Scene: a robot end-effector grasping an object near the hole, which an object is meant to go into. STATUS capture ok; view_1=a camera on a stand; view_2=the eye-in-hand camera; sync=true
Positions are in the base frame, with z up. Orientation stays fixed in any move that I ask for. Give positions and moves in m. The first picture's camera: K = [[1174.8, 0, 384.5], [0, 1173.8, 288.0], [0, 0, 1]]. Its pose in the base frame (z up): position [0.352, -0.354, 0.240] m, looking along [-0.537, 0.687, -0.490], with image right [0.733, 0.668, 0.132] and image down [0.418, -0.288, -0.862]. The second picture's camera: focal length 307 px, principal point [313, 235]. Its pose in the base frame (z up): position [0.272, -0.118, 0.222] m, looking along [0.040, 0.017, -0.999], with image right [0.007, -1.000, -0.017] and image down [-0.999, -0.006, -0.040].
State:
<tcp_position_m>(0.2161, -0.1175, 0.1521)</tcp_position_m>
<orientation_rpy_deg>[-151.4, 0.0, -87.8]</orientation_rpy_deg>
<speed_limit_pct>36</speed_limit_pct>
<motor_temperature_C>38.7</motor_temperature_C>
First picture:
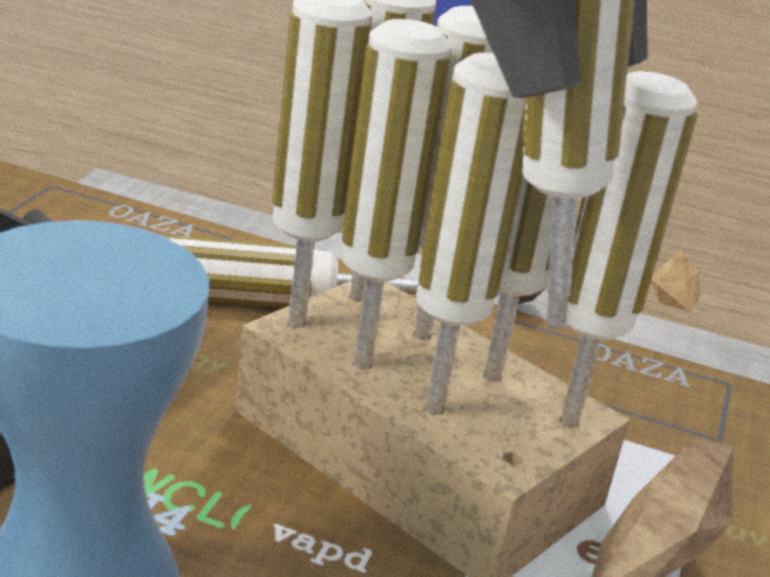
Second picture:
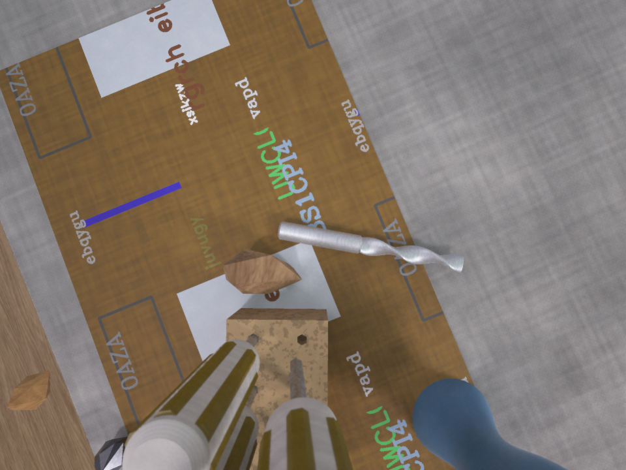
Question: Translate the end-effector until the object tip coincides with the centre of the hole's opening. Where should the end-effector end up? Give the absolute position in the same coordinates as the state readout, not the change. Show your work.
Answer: Now at (0.2161, -0.1175, 0.1521)
Move by (-0.0034, -0.0002, -0.0476)
x: 0.2161 - 0.0034 = 0.2127
y: -0.1175 - 0.0002 = -0.1177
z: 0.1521 - 0.0476 = 0.1045
Final answer: (0.2127, -0.1177, 0.1045)
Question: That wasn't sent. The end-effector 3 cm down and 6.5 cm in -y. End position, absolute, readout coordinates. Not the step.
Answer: (0.2161, -0.1825, 0.1221)
